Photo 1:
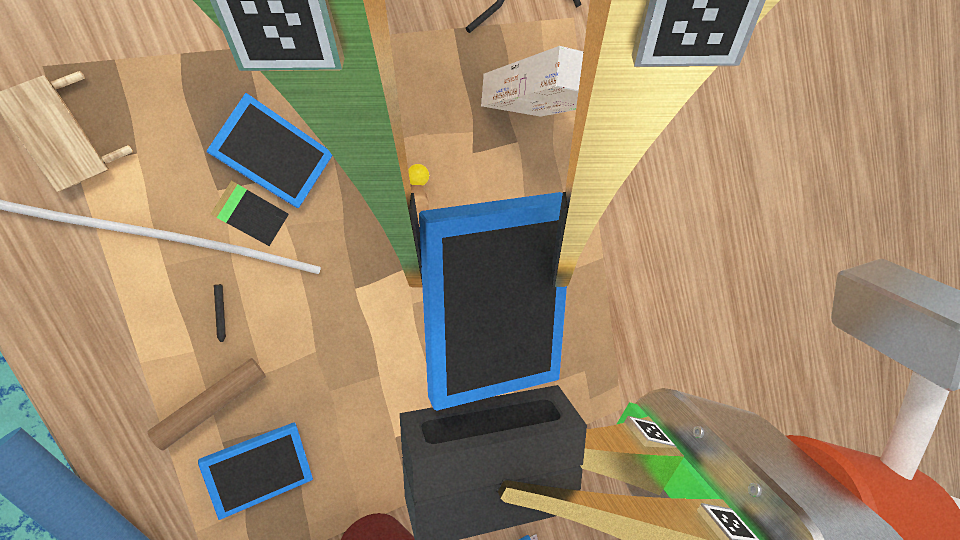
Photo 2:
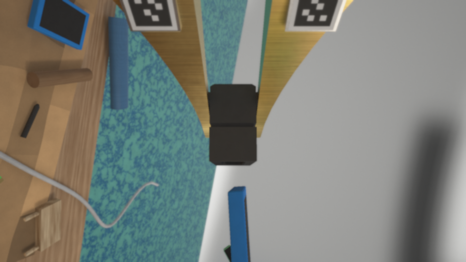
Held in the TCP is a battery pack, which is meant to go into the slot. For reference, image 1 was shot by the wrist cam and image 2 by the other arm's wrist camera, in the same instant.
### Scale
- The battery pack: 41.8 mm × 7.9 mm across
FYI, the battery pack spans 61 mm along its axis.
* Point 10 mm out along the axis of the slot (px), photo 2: (233, 181)
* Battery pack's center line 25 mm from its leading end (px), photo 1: (496, 320)
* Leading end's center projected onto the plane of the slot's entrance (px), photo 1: (494, 424)

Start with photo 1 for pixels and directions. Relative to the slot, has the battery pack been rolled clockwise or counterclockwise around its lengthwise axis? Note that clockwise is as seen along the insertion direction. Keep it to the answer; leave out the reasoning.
Counterclockwise

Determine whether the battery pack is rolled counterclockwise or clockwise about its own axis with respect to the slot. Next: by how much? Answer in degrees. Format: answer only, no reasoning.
4.4 deg counterclockwise
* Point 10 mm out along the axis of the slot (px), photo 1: (492, 393)

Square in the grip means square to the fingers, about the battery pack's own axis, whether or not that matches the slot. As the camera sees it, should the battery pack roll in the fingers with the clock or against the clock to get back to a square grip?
with the clock

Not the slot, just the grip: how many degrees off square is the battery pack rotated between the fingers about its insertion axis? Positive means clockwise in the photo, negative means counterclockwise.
-21.7°
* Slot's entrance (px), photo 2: (233, 163)

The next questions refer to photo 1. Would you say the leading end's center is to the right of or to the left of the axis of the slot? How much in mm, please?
0.8 mm right

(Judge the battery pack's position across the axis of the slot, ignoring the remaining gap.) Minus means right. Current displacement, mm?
-0.8 mm

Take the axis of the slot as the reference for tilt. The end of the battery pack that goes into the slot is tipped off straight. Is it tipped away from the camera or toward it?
away

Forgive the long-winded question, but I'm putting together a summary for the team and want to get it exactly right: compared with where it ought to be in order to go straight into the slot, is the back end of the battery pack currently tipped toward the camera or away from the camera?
Toward
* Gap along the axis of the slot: 13.9 mm

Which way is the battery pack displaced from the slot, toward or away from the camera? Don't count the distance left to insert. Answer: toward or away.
toward

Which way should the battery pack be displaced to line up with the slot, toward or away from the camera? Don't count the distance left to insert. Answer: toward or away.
away
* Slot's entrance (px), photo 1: (491, 419)
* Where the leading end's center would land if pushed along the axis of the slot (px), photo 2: (237, 163)
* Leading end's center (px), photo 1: (495, 388)
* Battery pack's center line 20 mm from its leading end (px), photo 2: (239, 224)
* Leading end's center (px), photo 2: (237, 188)
